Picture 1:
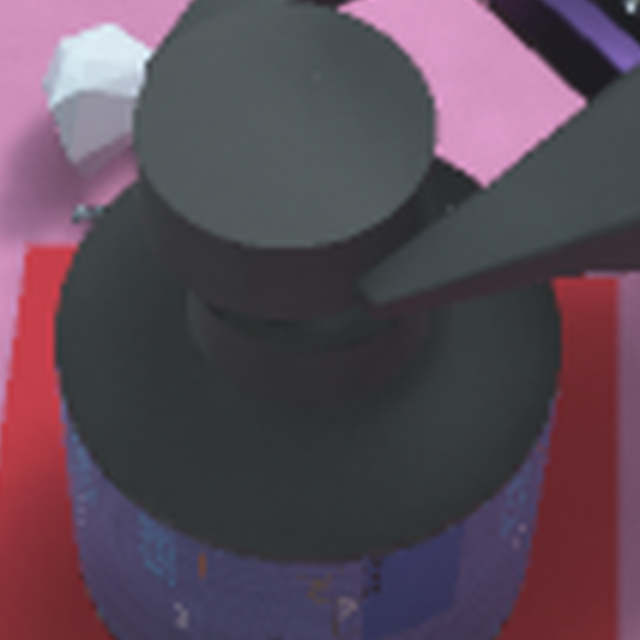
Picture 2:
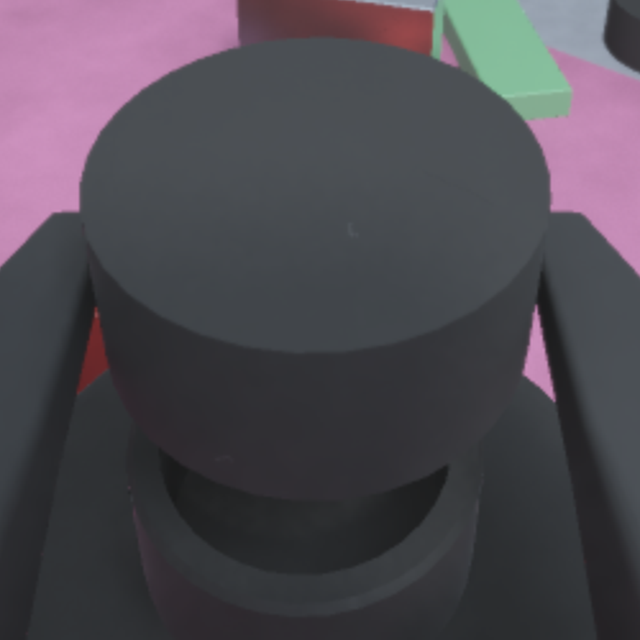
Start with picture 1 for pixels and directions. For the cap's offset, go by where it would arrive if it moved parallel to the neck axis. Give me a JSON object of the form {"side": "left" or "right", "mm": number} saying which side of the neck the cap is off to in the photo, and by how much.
{"side": "left", "mm": 4.4}

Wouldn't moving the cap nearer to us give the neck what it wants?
No
